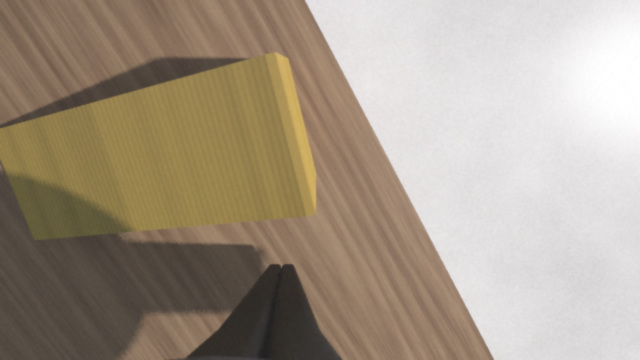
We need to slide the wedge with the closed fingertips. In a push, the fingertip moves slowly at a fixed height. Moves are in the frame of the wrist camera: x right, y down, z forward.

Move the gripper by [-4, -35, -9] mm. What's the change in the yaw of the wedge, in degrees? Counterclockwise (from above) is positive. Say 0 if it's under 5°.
19

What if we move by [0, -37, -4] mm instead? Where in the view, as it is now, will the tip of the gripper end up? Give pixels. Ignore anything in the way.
[280, 145]

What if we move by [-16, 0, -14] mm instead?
[214, 289]

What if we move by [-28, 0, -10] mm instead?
[170, 284]

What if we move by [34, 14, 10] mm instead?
[394, 313]
